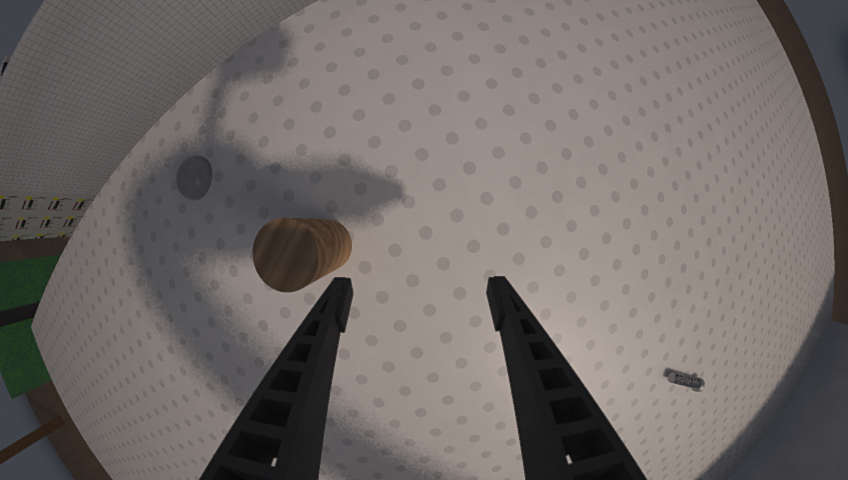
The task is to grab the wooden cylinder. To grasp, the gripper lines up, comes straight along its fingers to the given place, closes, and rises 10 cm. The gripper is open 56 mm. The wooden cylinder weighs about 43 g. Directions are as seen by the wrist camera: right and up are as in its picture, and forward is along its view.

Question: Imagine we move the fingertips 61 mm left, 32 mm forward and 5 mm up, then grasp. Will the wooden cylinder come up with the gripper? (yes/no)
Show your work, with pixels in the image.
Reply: Open fingertips: (262, 265) and (356, 266)
Their height above the table: 50 mm
Way in: clear.
The fingers overlap it by 24 mm from their tips.
Width at the pads: 33 mm
Once gripped, the pads press on it about 15° from head-on.
Weight: about 43 g
Center of mass: (309, 249)
The pads can hold that.
Answer: yes

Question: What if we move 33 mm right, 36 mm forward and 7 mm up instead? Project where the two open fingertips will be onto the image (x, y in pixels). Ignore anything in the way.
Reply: (430, 262) and (532, 260)

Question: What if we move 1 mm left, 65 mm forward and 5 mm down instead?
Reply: (375, 278) and (464, 277)
